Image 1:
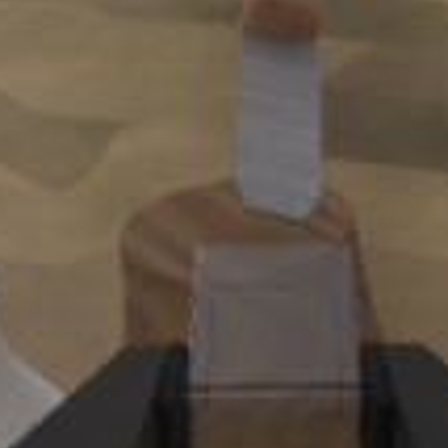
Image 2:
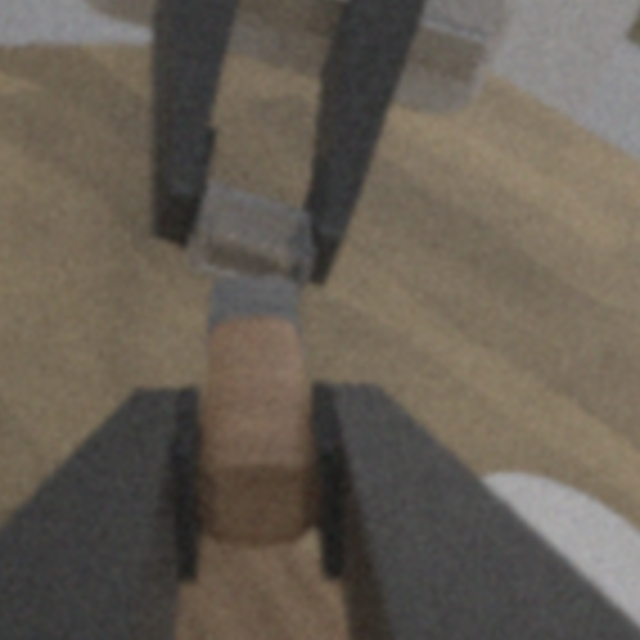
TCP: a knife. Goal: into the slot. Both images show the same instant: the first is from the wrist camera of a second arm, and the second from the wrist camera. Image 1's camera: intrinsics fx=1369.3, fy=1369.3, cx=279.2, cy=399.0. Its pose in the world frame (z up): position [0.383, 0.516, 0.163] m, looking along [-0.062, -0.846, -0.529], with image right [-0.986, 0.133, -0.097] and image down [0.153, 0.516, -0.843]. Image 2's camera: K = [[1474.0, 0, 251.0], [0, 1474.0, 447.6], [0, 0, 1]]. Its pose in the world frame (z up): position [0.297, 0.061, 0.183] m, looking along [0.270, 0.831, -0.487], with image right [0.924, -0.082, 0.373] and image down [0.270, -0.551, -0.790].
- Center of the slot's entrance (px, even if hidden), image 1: (273, 271)
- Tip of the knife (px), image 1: (274, 215)
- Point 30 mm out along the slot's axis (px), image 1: (272, 174)
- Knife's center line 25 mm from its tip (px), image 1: (277, 128)
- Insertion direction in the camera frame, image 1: [0.01, 0.63, -0.78]
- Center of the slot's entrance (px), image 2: (251, 267)
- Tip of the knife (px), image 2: (252, 278)
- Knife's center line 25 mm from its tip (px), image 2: (253, 308)
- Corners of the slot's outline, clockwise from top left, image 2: (210, 243), (297, 269), (291, 290), (204, 264)
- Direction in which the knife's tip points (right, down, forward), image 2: [0.00, -0.32, 0.95]
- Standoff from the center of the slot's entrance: 13.3 mm
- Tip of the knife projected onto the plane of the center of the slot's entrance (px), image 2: (252, 257)
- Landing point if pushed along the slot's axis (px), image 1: (275, 260)
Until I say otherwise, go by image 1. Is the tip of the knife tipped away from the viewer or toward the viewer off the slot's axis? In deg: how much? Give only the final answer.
6 degrees away
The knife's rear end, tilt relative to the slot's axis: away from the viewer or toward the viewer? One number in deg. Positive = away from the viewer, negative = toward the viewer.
-6
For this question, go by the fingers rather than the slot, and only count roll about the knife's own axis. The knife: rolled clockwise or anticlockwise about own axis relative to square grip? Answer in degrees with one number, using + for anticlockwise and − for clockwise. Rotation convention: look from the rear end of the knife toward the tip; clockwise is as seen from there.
0
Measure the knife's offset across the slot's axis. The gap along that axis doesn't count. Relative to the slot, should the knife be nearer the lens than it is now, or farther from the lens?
Farther
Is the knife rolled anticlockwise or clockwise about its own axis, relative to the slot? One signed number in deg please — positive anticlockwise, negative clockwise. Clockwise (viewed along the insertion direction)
18
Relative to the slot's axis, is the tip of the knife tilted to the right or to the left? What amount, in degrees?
1 degree left
